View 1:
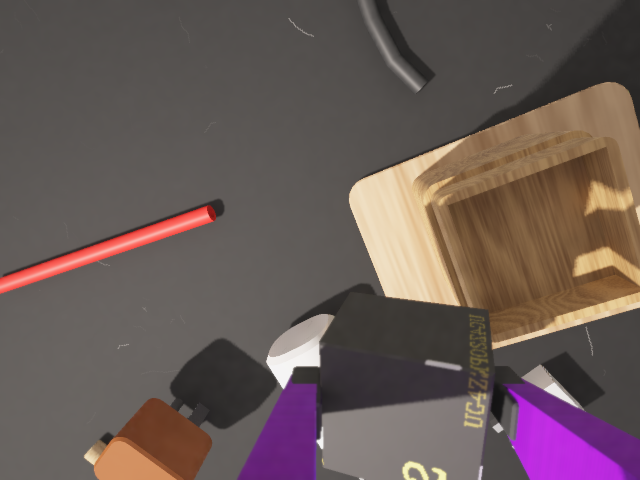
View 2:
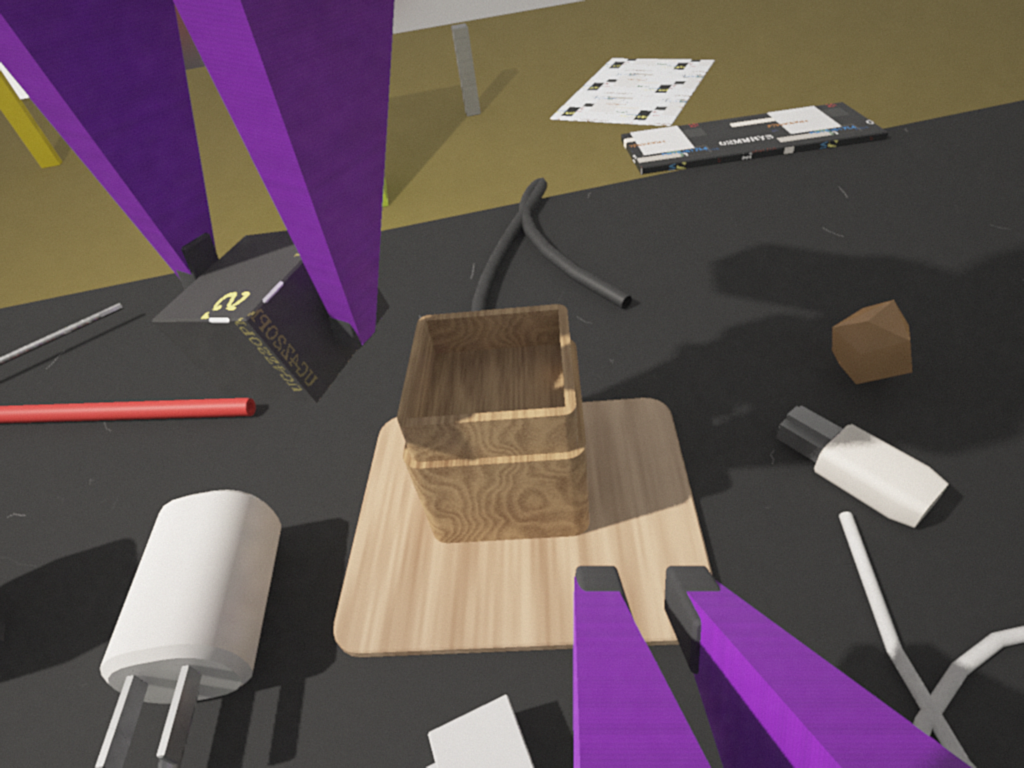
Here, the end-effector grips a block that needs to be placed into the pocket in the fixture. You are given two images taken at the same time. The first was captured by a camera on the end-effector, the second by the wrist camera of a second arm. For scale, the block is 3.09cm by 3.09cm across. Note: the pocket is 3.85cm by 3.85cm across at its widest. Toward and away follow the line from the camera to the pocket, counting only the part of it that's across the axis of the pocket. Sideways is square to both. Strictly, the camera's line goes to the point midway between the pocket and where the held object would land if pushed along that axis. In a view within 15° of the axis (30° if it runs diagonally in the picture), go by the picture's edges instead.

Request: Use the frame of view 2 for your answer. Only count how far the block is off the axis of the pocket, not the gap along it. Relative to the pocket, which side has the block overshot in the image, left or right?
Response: Left
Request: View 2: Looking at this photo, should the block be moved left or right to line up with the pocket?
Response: It should be moved right.
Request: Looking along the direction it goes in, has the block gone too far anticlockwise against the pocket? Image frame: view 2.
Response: No
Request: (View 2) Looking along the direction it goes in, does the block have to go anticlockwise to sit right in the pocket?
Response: Yes
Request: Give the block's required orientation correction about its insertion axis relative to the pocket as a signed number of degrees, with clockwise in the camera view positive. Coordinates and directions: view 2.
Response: -22°
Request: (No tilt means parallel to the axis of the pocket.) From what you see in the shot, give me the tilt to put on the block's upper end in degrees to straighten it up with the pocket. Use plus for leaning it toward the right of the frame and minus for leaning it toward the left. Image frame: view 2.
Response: 12°
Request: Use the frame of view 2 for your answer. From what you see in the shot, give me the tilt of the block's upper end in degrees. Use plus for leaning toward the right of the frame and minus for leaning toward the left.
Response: -12°
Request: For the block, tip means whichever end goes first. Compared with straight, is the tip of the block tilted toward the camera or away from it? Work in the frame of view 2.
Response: The tip is tilted 5° toward the camera.
